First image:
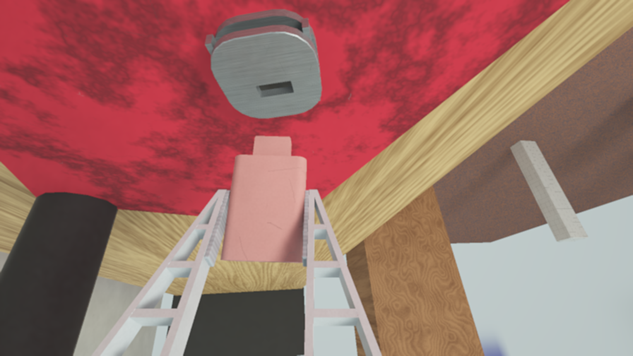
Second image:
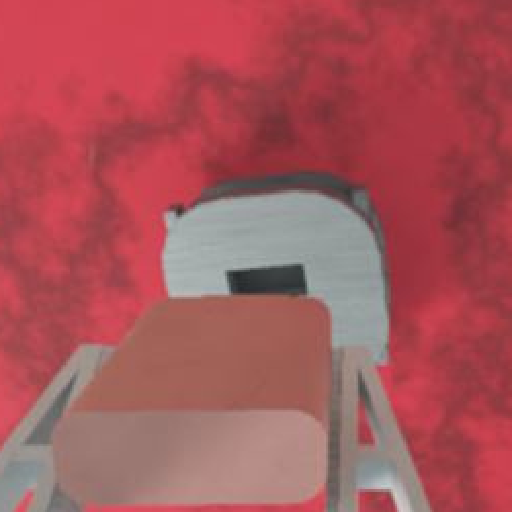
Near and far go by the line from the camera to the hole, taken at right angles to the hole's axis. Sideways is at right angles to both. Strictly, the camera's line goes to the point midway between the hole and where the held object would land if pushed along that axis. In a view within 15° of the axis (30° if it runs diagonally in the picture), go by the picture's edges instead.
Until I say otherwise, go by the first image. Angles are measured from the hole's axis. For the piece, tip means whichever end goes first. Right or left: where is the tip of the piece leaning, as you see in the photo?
right

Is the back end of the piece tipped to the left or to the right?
left

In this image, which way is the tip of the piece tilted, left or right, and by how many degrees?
Right, 4 degrees

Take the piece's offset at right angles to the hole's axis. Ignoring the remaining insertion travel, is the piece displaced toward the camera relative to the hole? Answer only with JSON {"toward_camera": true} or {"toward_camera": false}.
{"toward_camera": false}

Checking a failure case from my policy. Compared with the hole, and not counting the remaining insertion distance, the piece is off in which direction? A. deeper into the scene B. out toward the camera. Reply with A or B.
A

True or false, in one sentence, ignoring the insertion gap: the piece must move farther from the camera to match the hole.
False, it must not move farther from the camera.

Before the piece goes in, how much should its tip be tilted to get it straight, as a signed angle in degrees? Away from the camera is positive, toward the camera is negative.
+9°

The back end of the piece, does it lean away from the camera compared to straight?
Yes

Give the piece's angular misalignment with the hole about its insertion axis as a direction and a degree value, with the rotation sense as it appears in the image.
clockwise 7 deg
